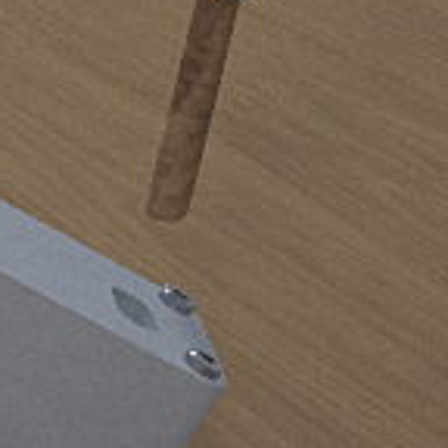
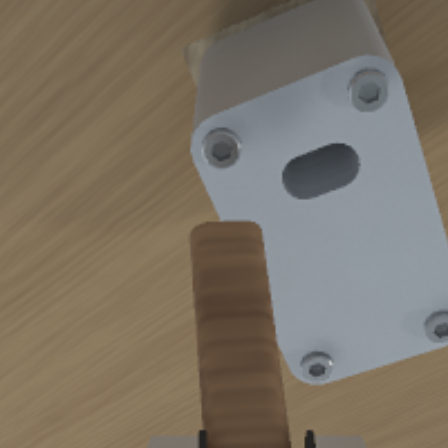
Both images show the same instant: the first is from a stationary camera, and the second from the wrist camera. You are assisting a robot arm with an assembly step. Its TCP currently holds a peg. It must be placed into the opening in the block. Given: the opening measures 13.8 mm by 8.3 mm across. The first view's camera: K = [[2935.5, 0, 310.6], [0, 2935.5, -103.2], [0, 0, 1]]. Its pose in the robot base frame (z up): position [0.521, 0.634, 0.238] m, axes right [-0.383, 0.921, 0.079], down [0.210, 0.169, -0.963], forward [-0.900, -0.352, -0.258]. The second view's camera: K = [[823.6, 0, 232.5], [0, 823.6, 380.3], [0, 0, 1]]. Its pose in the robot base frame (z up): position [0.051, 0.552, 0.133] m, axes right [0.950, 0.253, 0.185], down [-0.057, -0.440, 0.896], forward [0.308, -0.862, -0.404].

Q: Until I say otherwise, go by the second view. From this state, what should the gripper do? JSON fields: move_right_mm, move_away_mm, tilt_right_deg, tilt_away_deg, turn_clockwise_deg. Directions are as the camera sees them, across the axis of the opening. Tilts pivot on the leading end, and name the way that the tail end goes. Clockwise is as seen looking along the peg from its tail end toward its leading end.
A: {"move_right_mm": 16.7, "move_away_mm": -3.6, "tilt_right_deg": -3, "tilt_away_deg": -20, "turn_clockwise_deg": -22}

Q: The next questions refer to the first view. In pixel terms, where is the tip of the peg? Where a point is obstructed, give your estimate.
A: [166, 212]

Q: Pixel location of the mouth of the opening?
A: [135, 309]

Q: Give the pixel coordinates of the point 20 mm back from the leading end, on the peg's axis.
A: [193, 101]

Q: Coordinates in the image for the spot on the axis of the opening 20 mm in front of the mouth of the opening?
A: [201, 210]

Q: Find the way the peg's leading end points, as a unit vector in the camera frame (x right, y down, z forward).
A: [-0.24, 0.96, 0.17]

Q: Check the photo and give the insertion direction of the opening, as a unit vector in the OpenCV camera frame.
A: [-0.55, 0.83, 0.11]

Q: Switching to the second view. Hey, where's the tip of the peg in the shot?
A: [225, 233]

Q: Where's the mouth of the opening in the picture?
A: [320, 171]

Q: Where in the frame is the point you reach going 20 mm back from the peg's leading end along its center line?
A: [235, 331]

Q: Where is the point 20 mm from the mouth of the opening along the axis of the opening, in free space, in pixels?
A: [331, 225]

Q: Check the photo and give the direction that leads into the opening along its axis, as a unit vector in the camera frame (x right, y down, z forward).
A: [0.00, -0.61, 0.79]

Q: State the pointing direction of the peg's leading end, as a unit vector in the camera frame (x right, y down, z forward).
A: [-0.08, -0.84, 0.54]

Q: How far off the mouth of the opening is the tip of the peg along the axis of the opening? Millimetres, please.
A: 12.6 mm

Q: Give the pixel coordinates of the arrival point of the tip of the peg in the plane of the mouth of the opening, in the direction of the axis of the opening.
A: [226, 200]

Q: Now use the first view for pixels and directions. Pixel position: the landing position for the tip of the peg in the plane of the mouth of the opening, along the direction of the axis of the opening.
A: [125, 272]

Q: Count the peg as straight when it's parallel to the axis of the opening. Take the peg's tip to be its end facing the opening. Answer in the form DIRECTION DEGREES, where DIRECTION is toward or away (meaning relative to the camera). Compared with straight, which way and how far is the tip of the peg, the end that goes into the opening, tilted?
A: away 4

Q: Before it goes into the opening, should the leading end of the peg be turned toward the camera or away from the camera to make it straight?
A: toward
